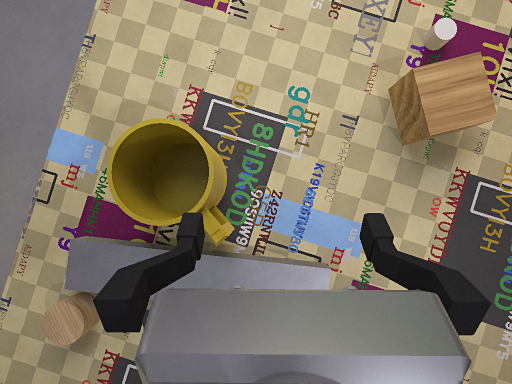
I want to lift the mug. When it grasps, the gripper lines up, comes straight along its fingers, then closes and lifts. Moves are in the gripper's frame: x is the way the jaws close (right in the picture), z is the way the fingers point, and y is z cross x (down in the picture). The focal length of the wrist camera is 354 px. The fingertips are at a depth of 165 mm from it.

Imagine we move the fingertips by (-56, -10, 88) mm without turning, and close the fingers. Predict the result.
The fingers miss it, and close on air.

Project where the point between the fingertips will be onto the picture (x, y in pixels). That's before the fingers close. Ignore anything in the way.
(191, 127)

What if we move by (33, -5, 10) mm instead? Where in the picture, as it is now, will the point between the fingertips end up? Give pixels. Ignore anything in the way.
(349, 203)

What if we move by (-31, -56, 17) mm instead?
(211, 95)
